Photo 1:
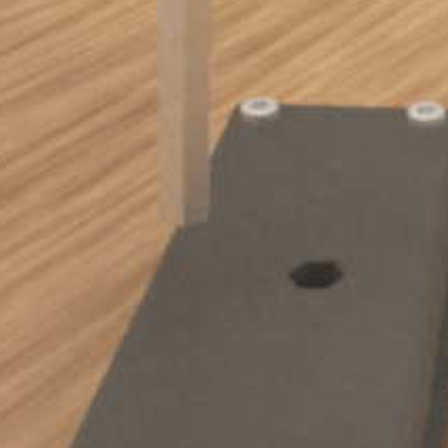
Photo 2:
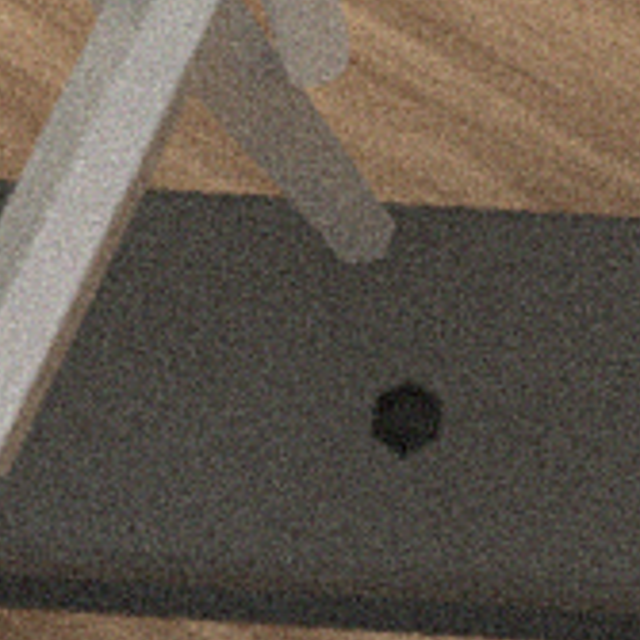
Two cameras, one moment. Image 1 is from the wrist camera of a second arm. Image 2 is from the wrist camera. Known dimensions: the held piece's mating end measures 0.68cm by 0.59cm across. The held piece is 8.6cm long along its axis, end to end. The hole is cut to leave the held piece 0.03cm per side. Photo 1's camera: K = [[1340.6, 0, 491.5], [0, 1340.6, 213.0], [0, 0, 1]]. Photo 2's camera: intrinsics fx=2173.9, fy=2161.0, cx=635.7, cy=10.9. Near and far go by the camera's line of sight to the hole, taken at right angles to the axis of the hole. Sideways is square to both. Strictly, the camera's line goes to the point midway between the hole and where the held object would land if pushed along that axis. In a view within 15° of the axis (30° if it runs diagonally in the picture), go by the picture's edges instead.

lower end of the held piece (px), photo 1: (184, 214)
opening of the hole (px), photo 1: (316, 273)
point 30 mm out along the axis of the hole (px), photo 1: (300, 68)
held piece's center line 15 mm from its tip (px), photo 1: (185, 109)
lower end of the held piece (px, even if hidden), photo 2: (361, 231)
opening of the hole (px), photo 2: (406, 417)
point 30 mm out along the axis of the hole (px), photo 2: (370, 343)
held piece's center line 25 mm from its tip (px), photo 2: (322, 181)
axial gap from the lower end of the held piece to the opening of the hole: 11 mm
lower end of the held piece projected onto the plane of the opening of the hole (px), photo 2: (375, 264)
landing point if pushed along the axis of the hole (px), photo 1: (194, 289)

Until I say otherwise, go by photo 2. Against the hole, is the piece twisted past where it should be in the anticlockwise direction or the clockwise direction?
clockwise

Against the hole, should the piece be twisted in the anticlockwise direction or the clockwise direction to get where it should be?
anticlockwise

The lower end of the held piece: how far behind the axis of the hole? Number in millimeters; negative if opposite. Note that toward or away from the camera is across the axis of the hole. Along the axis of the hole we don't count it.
+16

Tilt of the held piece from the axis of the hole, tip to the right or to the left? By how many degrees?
right, 3°

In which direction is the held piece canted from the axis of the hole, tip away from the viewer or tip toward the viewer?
away

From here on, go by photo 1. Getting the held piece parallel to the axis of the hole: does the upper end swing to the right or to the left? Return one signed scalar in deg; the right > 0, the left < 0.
-7

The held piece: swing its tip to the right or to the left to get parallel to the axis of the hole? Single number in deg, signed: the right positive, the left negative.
+7

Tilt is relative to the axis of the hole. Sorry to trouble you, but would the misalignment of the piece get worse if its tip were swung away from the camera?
Yes
